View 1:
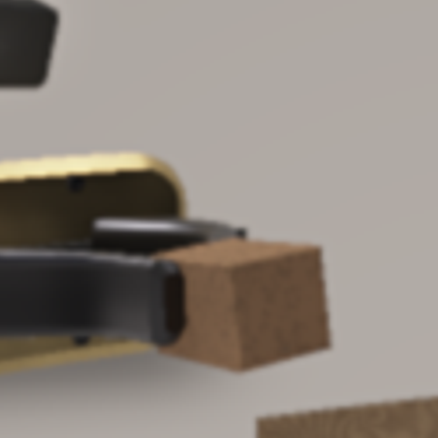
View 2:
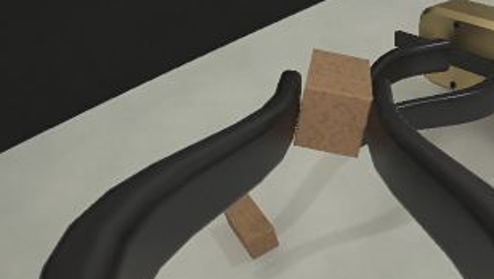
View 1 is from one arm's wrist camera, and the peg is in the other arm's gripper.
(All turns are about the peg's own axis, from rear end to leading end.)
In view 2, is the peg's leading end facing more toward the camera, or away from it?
away

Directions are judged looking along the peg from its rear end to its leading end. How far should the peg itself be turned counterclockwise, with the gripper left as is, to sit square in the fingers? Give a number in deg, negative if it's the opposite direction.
7
